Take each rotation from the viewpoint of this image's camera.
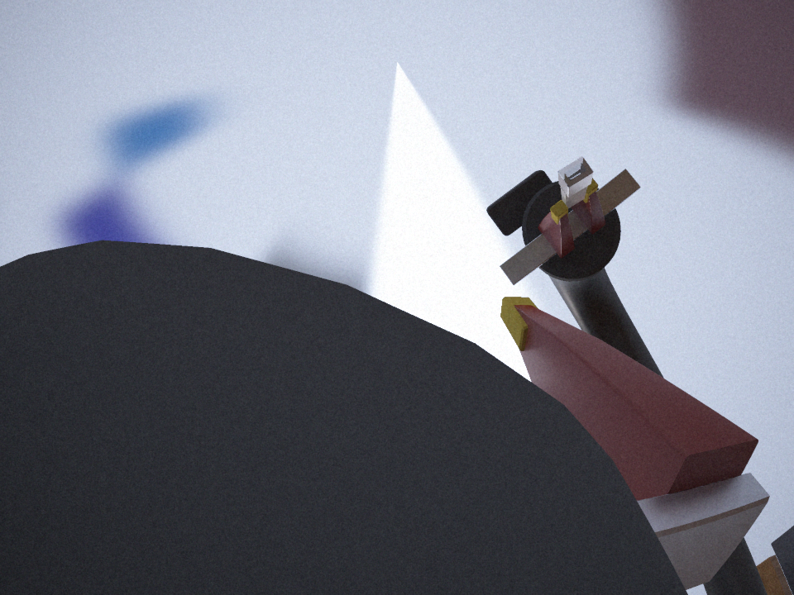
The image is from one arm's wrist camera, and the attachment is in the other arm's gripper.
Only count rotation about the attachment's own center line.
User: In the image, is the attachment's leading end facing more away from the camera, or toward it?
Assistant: Toward
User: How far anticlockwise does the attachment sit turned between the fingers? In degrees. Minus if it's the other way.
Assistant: -6
